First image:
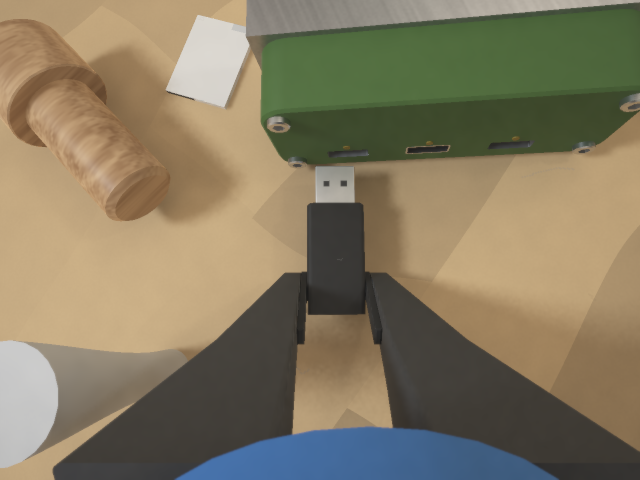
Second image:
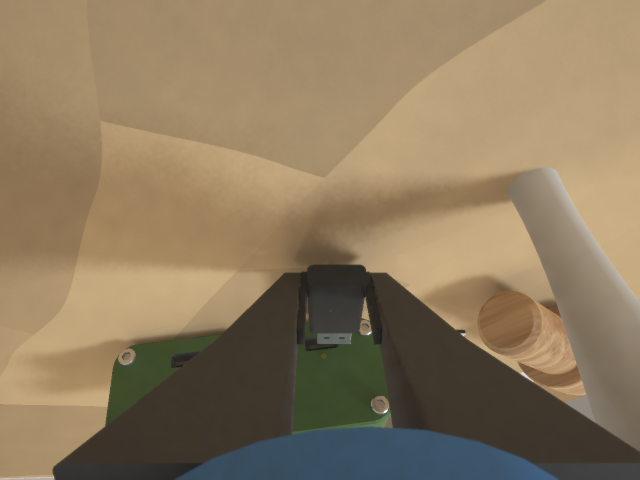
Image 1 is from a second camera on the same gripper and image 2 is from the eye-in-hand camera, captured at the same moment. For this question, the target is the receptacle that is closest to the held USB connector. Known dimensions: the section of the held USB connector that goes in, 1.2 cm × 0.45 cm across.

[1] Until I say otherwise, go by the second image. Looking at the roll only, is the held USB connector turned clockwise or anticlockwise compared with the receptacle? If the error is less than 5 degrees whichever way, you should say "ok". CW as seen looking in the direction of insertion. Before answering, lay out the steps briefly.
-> Across its tip, its midline runs from [317, 338] to [350, 338]
Matched to the receptacle, that would run from [317, 340] to [349, 336]
So it's rolled about 7° clockwise
Answer: Clockwise
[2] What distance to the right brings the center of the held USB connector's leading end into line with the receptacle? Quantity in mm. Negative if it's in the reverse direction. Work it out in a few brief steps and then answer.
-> Tip at [333, 338], receptacle at [321, 342]
Gap along the axis ≈ 5.0 mm
Pushed straight in, it lands at [333, 343]
Its miss has a component of 11.5 px to the right
Scale that way ≈ 2.68 px/mm
Offset = 11.5 / 2.68 = 4.3 mm
Answer: -4.3
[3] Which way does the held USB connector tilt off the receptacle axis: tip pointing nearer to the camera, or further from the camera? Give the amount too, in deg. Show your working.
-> If it were straight, the held USB connector would be seen about 23° from end-on
It's seen about 23° from end-on
Its back end leans 23 - 23 = 0°
Answer: 0 degrees
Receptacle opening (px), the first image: [347, 153]
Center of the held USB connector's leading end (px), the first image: [334, 168]
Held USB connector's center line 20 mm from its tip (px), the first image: [335, 230]
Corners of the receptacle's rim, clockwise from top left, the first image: [327, 151], [367, 149], [368, 155], [328, 157]
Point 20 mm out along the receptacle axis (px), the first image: [349, 215]
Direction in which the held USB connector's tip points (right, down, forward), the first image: [-0.01, -0.98, 0.19]
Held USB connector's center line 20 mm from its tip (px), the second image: [334, 314]
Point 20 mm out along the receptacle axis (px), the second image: [321, 319]
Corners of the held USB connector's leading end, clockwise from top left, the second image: [317, 332], [349, 332], [350, 344], [317, 344]
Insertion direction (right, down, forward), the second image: [0.01, 0.57, 0.82]
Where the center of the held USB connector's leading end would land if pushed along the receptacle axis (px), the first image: [334, 153]
